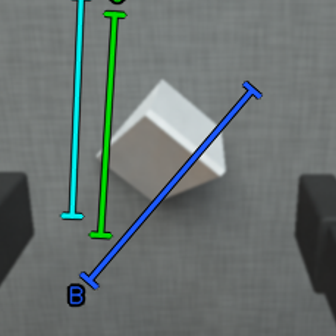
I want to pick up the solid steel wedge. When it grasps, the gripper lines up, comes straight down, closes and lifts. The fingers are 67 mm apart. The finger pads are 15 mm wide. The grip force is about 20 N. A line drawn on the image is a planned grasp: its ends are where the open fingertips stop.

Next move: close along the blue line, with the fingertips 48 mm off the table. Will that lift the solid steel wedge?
No.
